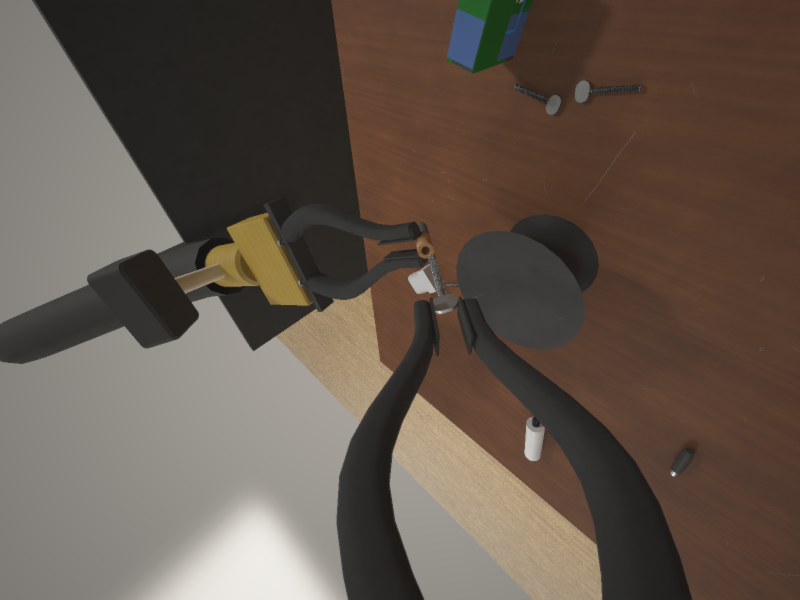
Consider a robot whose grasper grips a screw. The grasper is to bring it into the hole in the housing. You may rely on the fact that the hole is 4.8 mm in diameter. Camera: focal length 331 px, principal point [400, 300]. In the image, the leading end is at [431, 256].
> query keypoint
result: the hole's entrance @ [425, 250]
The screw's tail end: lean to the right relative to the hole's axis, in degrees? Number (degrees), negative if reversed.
1
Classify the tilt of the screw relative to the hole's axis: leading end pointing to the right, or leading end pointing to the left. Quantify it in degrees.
1° left
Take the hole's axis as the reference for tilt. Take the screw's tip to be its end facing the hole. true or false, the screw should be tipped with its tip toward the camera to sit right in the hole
false
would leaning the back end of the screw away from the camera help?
no
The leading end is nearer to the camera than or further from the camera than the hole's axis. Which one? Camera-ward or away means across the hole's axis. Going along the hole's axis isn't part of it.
Further
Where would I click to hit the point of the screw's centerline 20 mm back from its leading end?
[439, 284]
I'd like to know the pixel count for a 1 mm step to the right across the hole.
1.9
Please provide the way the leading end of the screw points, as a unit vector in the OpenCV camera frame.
[-0.12, -0.75, 0.65]
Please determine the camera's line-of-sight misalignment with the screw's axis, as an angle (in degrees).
43
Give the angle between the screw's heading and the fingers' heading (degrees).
16
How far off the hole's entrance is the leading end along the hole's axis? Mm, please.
7.4 mm
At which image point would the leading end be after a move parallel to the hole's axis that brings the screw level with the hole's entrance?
[430, 252]
